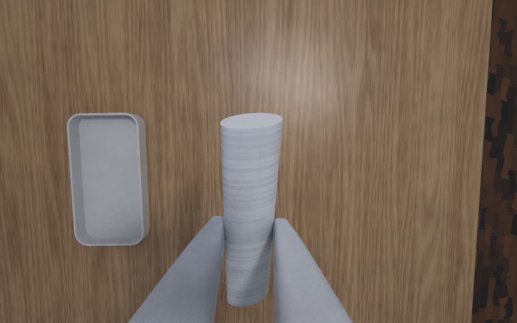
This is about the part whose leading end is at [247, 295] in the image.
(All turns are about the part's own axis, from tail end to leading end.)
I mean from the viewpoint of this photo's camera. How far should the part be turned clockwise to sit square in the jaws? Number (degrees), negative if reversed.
18
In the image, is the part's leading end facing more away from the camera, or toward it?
Away
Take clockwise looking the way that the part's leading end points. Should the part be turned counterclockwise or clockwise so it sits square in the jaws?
Clockwise
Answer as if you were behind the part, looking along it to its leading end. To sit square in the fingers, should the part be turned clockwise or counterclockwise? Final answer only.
Clockwise
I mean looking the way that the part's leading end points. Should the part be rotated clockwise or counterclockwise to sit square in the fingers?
Clockwise
